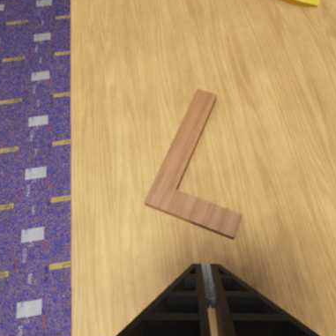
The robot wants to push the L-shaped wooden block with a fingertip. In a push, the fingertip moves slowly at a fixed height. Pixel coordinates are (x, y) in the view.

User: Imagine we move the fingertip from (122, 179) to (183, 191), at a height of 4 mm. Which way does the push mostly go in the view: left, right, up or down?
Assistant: right

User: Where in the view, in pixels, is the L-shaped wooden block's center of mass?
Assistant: (189, 167)

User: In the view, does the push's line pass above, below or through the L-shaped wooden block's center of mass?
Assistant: Below it

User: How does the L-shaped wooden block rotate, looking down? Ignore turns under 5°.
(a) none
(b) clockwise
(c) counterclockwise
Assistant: c
